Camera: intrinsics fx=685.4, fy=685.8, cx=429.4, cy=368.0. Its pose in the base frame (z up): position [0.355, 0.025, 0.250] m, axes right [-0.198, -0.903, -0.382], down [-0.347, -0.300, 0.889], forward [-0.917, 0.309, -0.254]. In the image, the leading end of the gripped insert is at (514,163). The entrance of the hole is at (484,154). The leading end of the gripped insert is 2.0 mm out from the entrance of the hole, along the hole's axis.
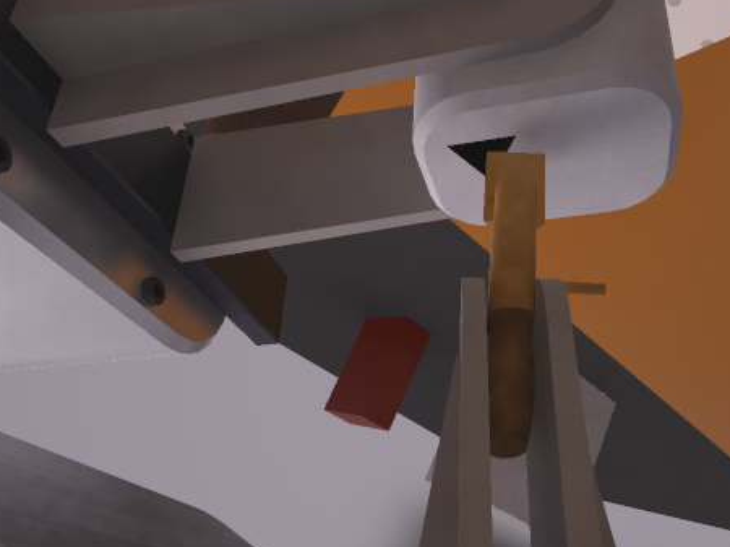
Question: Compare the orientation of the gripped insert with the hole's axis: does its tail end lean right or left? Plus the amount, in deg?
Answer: left, 3 degrees

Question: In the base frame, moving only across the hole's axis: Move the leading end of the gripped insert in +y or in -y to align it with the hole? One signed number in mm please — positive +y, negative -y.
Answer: 3.4

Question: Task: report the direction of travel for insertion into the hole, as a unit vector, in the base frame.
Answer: [-0.07, 0.38, -0.92]

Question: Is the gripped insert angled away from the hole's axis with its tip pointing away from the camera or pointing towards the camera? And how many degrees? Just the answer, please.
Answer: 0 degrees

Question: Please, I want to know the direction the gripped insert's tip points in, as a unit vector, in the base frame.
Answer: [-0.07, 0.33, -0.94]

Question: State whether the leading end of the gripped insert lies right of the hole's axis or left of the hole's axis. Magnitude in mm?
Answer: right, 3.6 mm

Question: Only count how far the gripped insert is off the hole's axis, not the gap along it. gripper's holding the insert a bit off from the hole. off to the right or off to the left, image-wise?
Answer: to the right

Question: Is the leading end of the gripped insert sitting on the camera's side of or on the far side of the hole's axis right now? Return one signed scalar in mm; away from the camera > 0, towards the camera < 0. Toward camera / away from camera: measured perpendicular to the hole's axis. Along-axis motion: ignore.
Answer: -0.5

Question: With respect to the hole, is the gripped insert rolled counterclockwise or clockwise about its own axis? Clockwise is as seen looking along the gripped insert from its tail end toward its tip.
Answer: clockwise

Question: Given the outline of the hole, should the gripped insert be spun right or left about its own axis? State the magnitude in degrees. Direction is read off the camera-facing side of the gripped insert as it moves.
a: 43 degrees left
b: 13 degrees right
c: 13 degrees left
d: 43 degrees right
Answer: c

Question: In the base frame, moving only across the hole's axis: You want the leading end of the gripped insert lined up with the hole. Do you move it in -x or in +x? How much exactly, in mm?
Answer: -x, 0.1 mm

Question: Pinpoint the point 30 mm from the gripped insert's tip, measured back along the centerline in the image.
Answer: (507,394)

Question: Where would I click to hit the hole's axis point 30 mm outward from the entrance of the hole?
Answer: (485,378)

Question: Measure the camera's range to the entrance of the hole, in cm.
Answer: 8.8 cm

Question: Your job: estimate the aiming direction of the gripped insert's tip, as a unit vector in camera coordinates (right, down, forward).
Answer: [0.08, -0.91, 0.40]

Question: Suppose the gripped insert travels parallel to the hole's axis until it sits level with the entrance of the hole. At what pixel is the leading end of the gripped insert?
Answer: (514,150)

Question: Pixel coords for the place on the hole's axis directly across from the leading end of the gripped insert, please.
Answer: (484,167)
